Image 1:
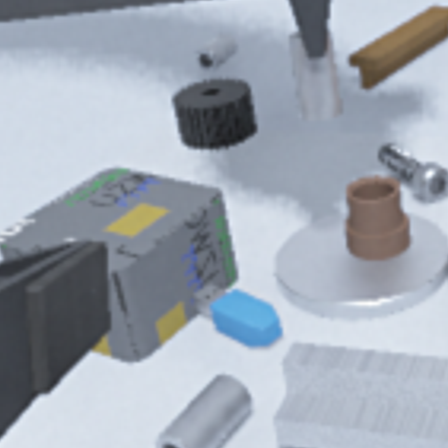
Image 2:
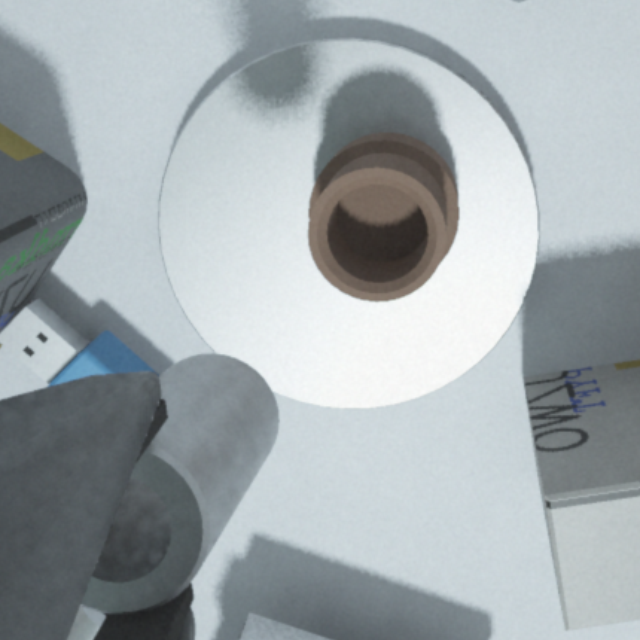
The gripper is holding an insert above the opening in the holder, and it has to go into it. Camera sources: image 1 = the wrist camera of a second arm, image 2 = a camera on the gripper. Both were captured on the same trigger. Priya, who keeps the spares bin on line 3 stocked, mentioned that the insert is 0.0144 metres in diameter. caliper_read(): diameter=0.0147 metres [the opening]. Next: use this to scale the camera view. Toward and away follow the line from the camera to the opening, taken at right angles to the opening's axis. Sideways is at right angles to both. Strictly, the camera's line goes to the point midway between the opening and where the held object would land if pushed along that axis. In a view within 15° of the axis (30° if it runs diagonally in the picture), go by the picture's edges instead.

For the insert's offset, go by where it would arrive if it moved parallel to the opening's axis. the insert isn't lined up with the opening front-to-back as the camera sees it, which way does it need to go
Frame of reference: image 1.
back, away from the camera
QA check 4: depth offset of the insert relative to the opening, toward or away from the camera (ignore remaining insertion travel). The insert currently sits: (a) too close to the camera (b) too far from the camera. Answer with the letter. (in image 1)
a
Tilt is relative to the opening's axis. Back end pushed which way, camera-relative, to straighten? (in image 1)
Toward the camera.
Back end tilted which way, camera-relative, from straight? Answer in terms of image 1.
Away from the camera.
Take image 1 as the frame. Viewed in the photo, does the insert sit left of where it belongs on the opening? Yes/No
Yes
